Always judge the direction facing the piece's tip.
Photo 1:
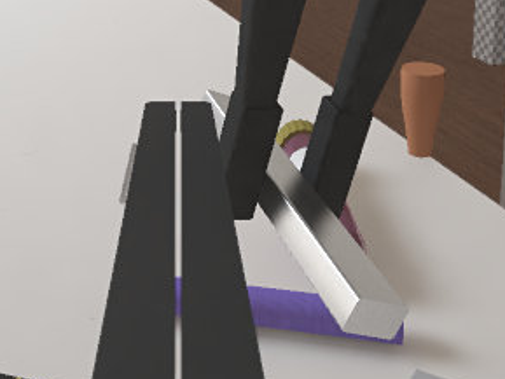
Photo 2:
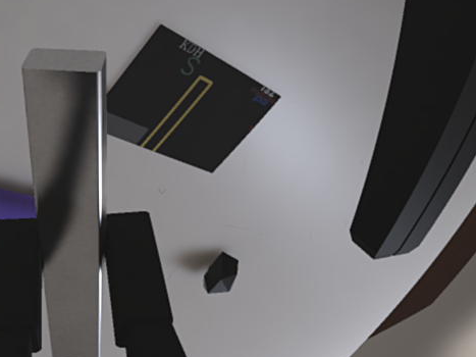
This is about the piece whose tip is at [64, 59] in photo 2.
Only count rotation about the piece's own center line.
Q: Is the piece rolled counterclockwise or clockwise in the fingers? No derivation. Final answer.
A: clockwise
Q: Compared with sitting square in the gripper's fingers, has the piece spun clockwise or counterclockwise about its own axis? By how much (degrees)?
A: 13° clockwise
